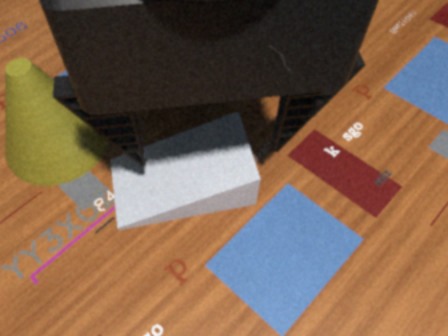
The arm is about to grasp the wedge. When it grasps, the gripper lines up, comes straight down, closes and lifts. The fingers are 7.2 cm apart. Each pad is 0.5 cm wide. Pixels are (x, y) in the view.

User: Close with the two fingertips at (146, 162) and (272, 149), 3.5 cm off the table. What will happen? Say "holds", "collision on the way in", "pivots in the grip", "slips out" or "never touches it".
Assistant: never touches it
